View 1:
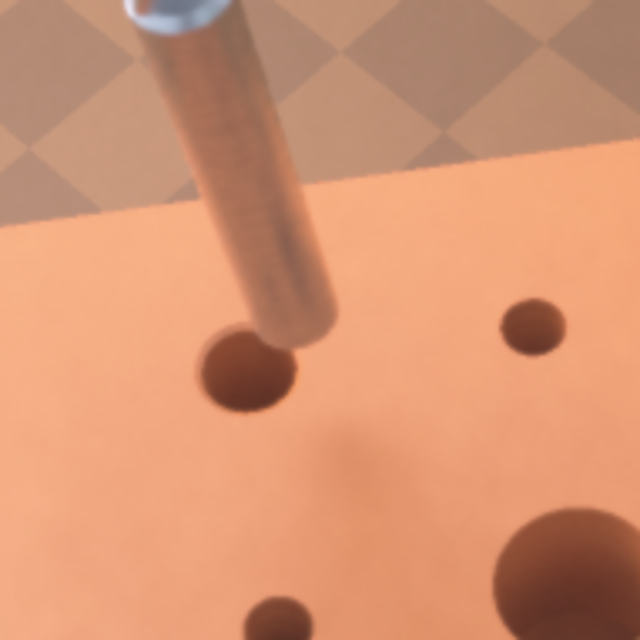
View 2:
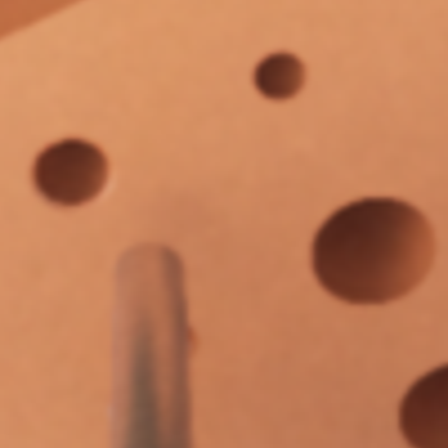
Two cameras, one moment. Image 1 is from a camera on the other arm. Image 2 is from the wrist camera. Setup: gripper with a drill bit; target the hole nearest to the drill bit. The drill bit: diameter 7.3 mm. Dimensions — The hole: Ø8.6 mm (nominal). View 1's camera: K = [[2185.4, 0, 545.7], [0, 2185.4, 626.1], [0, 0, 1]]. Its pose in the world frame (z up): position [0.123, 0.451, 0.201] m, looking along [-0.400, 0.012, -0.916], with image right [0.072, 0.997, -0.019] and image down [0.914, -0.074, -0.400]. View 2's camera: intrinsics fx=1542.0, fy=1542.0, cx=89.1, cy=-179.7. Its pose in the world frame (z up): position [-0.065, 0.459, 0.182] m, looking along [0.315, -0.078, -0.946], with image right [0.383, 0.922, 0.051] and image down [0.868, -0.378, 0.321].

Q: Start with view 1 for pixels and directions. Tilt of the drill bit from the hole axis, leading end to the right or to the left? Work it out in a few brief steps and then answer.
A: Leading end at (296, 316)
30 mm back along its center line: (210, 78)
If it were straight, that would be at (243, 85)
The difference has a component of 29.1 px to the left
At about 14.55 px/mm, that's 29.1 / 14.55 = 2.0 mm
Its tail end leans asin(2.0 / 30) = 4° that way, so its leading end points to the right
=> right
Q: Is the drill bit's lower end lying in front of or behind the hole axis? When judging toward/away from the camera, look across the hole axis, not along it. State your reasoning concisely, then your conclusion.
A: View 1: leading end at (296, 316), hole at (248, 367)
View 2: leading end at (149, 268), hole at (72, 175)
Let g be the gap along the axis, d the offset away from view 1's camera, and s the offset to the right in view 1
s ≈ 5.0 mm
In view 1 it looks 3.0 mm out along the axis: 0.52 g + 0.85 d - 0.02 s = 3.0
In view 2 it looks 9.9 mm out along the axis: 0.53 g - 0.74 d - 0.43 s = 9.9
Solving: g = 15.0 mm, d = -5.5 mm
=> in front
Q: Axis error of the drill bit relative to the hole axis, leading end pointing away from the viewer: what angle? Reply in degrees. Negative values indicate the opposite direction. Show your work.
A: If it were straight, the drill bit would be seen about 32° from end-on
It's seen about 35° from end-on
Its tail end leans 35 - 32 = 3° away from the viewer, so its leading end points toward the viewer
=> -3
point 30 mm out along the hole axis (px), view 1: (191, 166)
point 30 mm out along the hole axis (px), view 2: (85, 350)
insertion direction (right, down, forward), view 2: [-0.05, -0.32, 0.95]
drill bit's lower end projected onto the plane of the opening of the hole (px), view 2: (137, 188)
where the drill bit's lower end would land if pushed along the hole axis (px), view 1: (317, 407)
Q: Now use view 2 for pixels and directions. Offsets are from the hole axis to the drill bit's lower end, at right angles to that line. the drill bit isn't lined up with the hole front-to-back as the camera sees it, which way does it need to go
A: forward, toward the camera
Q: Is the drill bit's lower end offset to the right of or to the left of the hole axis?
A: right
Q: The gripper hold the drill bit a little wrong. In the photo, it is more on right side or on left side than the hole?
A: Right side
